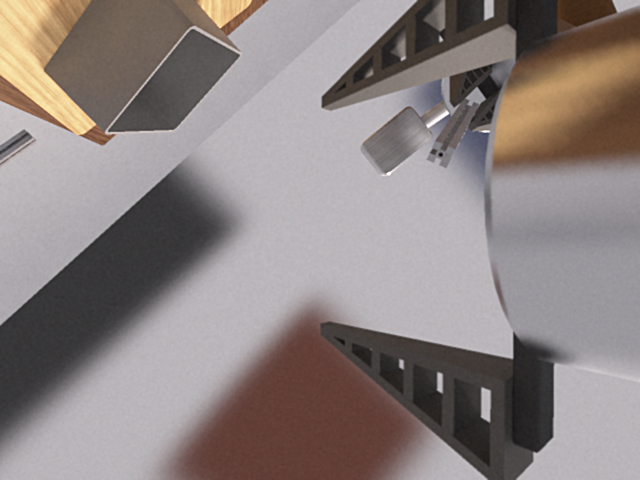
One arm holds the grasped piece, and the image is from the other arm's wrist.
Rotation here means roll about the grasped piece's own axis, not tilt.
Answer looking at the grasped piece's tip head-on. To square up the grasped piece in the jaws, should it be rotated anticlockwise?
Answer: No
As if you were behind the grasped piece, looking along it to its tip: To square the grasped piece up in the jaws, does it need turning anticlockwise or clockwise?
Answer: Anticlockwise
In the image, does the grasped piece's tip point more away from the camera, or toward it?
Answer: Toward
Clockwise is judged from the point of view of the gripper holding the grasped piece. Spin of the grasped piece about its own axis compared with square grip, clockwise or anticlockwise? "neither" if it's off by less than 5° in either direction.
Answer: Clockwise
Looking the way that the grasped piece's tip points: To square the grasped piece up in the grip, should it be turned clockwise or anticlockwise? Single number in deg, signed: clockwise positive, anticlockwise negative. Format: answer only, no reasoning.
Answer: -30
